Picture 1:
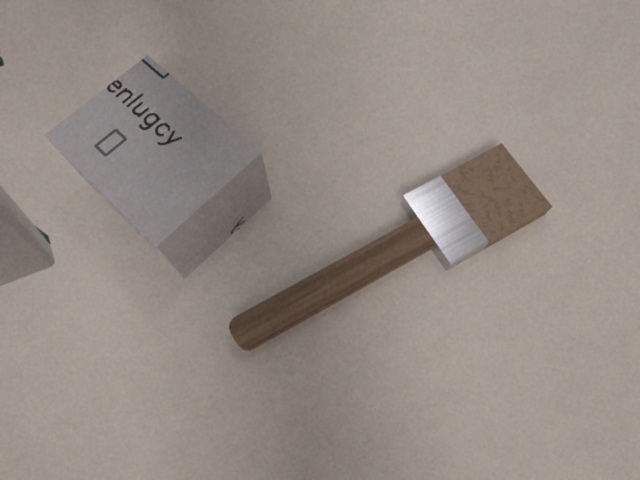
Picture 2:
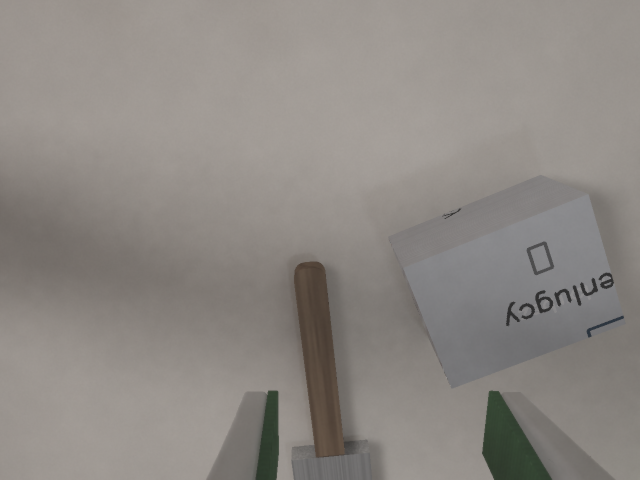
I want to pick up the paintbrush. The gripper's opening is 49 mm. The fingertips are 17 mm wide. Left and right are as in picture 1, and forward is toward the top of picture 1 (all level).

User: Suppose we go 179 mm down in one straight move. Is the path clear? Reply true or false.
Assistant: false
